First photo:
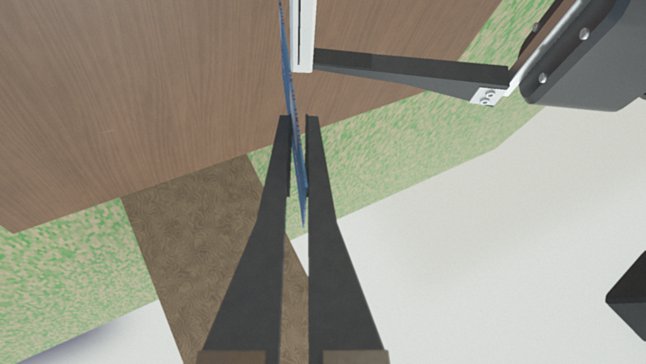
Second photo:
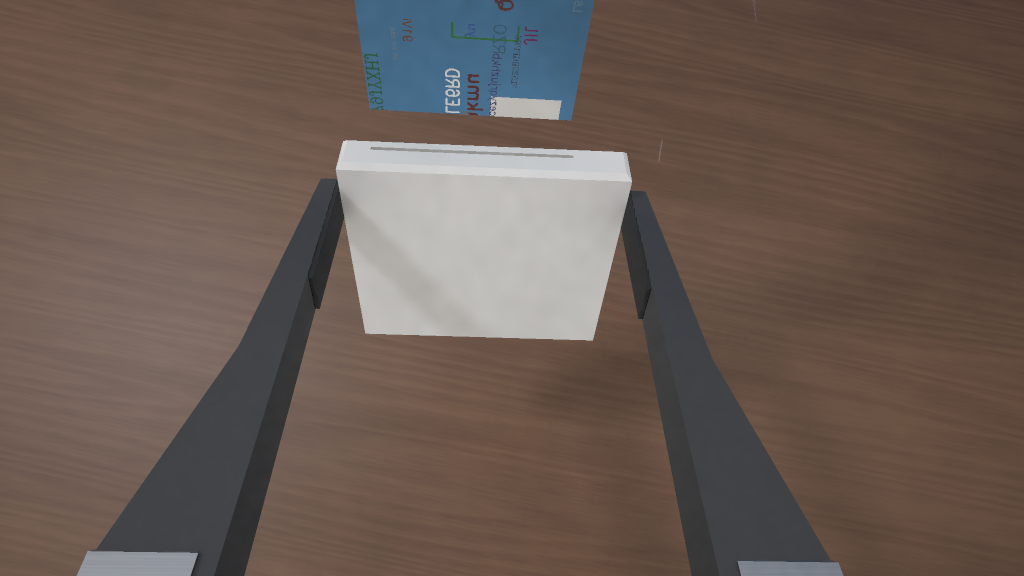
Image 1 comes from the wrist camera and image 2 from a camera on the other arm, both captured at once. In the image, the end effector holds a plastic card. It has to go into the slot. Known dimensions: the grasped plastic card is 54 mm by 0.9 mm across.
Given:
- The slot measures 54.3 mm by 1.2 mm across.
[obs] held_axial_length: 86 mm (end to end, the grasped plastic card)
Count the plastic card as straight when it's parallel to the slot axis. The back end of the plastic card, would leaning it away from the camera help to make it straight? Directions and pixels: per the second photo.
Yes
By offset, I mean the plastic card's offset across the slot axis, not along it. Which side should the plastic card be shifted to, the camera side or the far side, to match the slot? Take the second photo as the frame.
The camera side, 8.4 mm.
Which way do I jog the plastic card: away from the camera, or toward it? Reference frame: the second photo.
toward
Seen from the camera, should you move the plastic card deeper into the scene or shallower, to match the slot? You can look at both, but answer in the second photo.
Shallower
